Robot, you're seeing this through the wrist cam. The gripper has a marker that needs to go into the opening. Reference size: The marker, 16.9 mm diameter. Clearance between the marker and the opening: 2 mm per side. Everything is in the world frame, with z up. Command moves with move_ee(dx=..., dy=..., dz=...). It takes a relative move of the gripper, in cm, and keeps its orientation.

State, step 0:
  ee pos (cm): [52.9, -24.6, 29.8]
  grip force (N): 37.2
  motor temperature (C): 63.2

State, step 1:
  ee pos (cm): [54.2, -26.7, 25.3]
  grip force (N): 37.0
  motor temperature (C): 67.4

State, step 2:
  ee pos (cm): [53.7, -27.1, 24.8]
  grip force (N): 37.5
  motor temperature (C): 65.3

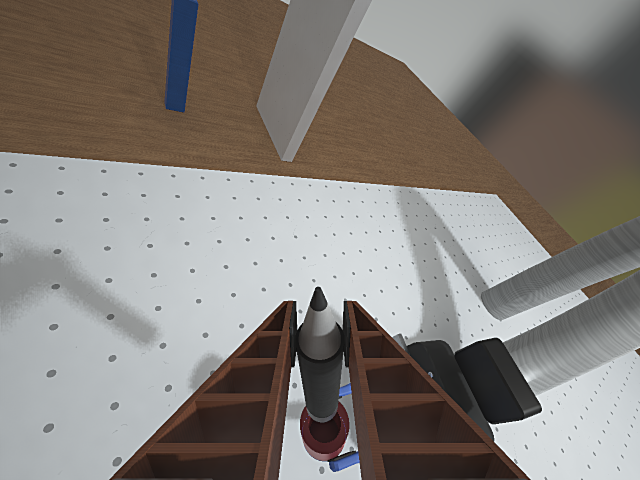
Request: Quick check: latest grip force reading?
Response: 37.5 N
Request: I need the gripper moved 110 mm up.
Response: move_ee(dx=0.0, dy=0.0, dz=11.0)
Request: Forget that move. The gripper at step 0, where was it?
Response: [52.9, -24.6, 29.8]
